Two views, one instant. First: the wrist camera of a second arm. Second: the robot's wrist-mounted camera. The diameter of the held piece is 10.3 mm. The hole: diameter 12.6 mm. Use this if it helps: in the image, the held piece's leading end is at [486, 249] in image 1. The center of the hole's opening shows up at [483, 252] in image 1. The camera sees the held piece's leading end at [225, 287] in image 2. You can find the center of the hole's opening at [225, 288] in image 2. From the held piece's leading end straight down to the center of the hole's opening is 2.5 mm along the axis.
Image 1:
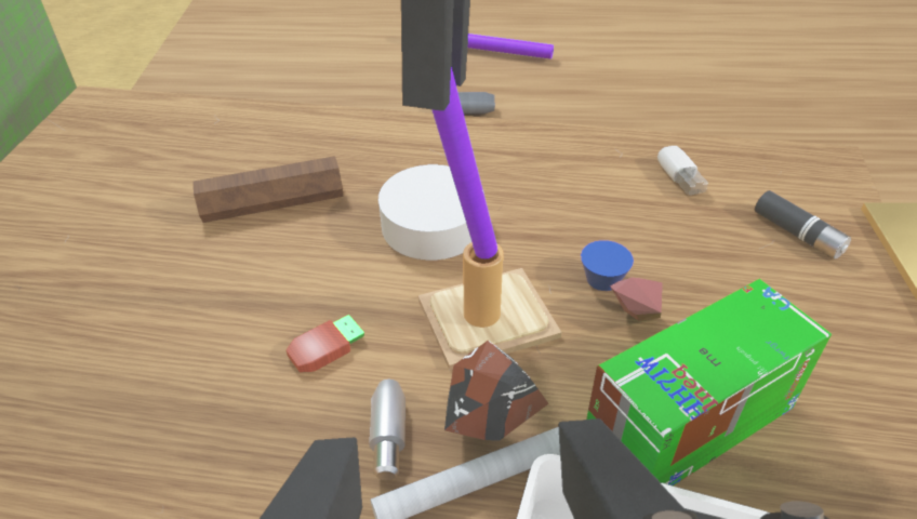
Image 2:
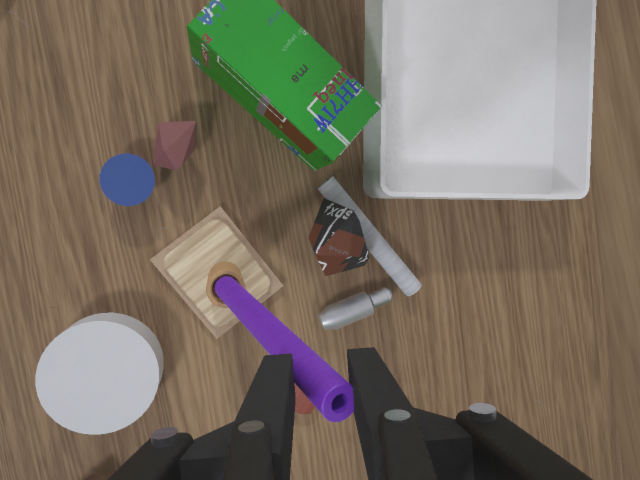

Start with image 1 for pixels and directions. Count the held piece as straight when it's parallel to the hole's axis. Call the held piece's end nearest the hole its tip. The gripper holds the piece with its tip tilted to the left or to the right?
The tip is tilted to the right.
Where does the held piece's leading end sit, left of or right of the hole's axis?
Right
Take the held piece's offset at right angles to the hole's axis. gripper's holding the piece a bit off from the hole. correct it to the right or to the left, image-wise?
to the left
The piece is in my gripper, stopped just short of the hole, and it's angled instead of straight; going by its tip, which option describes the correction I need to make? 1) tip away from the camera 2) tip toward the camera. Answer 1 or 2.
2
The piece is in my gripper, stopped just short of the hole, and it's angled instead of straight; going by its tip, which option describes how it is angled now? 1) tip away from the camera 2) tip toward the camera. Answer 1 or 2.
1
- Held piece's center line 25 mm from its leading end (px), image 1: [476, 214]
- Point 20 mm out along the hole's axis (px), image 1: [484, 218]
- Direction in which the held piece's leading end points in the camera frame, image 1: [0.19, 0.57, 0.80]
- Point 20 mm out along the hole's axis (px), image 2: [226, 296]
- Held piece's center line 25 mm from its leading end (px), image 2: [241, 302]
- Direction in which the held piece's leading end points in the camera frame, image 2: [-0.43, -0.17, 0.89]
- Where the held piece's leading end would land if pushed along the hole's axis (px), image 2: [225, 286]
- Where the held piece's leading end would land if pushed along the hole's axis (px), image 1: [485, 253]
